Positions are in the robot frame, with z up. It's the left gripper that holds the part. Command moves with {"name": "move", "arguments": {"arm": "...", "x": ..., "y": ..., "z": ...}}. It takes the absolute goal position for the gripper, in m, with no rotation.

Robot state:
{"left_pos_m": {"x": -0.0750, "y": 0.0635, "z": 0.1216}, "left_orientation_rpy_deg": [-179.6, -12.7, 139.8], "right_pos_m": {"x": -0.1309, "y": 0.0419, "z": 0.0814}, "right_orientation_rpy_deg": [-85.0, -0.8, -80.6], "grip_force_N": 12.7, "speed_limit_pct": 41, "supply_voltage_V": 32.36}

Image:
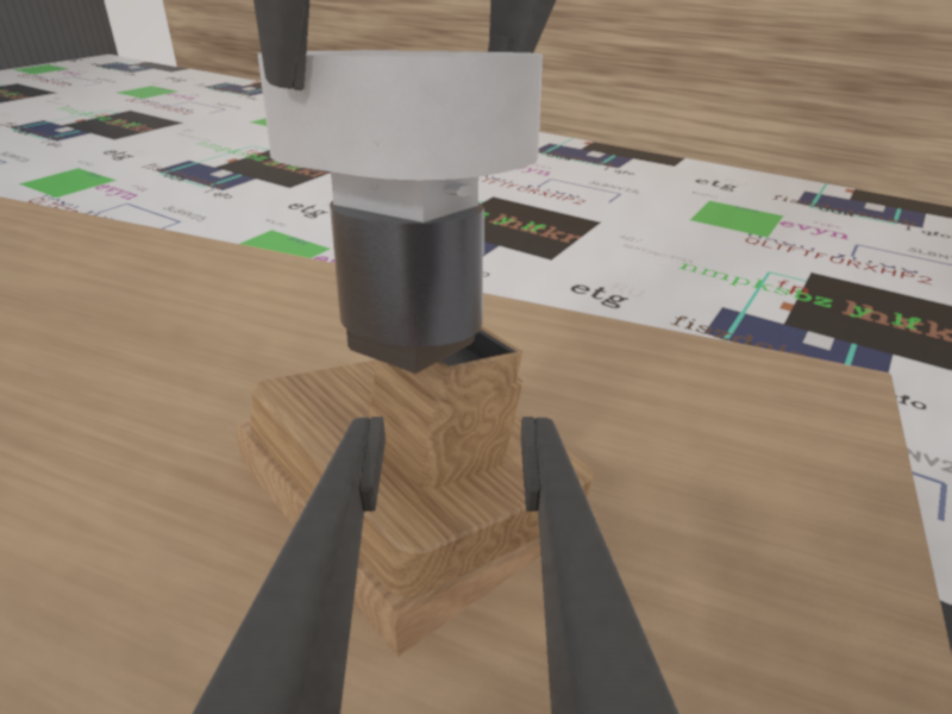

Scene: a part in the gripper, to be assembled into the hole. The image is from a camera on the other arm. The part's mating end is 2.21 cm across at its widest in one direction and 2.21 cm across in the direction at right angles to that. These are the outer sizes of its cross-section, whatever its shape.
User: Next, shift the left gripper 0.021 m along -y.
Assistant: {"name": "move", "arguments": {"arm": "left", "x": -0.0750, "y": 0.0425, "z": 0.1216}}
